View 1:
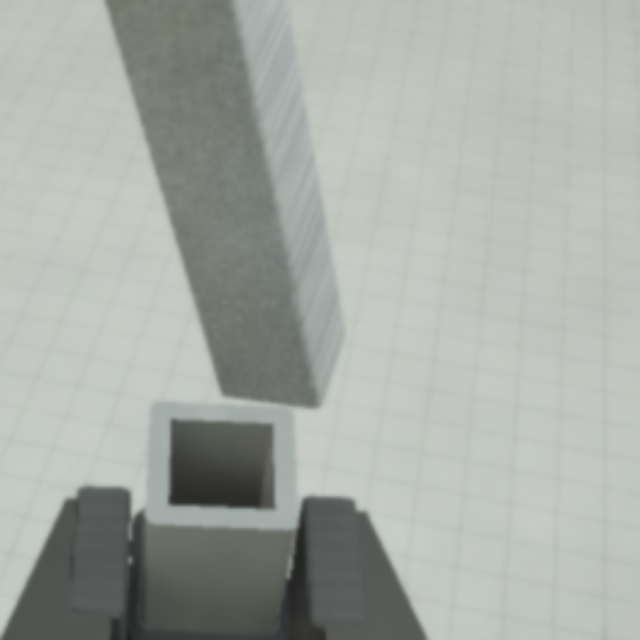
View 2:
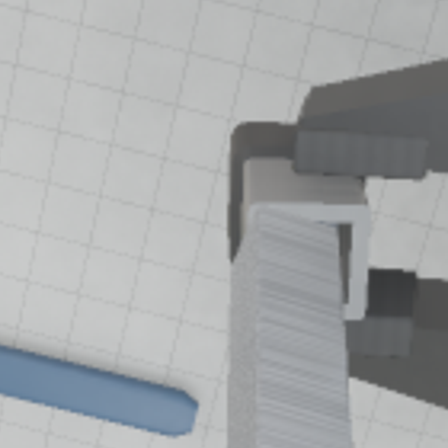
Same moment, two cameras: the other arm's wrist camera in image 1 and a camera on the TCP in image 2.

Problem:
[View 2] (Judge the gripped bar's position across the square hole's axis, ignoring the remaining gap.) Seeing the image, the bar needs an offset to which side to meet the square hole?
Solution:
The right
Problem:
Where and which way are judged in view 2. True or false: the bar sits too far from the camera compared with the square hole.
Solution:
False
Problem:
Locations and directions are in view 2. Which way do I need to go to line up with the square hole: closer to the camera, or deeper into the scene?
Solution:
Deeper into the scene.
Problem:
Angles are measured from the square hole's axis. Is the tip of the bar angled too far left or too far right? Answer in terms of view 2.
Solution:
Too far right
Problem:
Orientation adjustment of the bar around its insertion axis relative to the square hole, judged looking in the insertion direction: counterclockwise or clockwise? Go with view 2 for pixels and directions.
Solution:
counterclockwise
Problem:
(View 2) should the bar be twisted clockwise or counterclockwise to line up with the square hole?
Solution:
counterclockwise
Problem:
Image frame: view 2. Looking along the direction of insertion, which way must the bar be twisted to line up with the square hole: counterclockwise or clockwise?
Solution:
counterclockwise
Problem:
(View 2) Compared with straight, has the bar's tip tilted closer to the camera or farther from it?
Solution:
Closer to the camera.
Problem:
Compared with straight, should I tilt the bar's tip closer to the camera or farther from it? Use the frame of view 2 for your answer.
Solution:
Farther from the camera.
